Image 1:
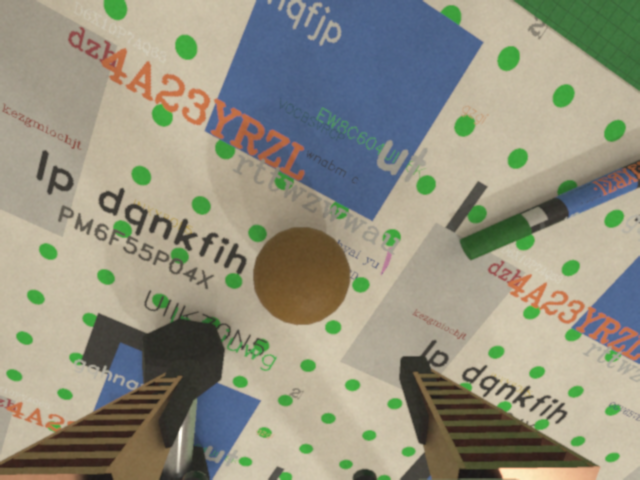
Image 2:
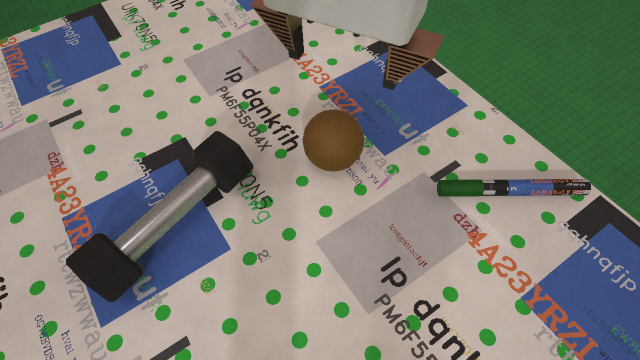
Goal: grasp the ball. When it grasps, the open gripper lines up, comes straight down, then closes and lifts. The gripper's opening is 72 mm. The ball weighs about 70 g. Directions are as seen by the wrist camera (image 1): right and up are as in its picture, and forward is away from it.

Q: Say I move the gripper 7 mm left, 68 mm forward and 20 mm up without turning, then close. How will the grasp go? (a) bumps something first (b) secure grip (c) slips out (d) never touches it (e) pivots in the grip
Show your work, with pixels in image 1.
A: Open fingertips: (232, 289) and (358, 286)
Their height above the table: 49 mm
Way in: clear.
The fingers overlap it by 12 mm from their tips.
They meet a corner or a slope.
That's too steep for friction to hold.
Answer: c
